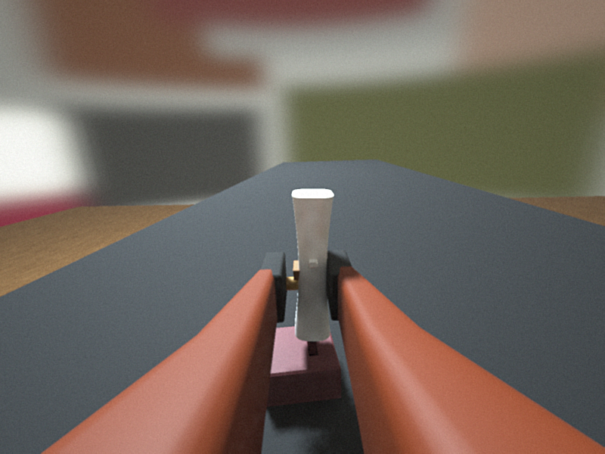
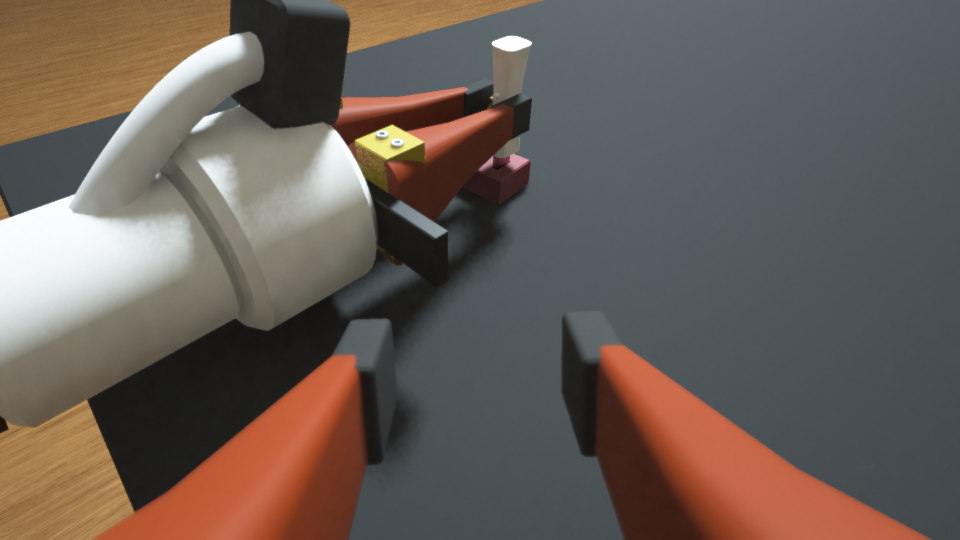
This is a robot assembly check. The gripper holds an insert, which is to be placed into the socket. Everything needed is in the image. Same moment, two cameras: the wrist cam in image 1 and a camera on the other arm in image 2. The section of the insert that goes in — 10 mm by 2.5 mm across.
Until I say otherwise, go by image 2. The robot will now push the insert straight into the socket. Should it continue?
Not yet. Roll the insert 5° counterclockwise, as seen from its top. Then push it straight in.
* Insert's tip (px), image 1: (312, 345)
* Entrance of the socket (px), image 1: (311, 345)
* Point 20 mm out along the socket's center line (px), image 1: (310, 300)
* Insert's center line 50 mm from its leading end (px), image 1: (312, 223)
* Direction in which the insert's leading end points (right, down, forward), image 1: [0.01, 0.96, 0.28]
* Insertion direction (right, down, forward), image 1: [0.03, 0.96, 0.29]
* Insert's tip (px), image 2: (501, 164)
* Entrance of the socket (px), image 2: (501, 164)
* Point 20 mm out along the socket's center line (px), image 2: (503, 128)
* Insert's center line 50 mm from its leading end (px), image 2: (509, 67)
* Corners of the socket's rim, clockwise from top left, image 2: (492, 167), (505, 159), (510, 161), (497, 169)
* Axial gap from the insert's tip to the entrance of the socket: 0 mm
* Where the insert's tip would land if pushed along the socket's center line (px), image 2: (501, 164)
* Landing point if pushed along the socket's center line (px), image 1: (312, 345)
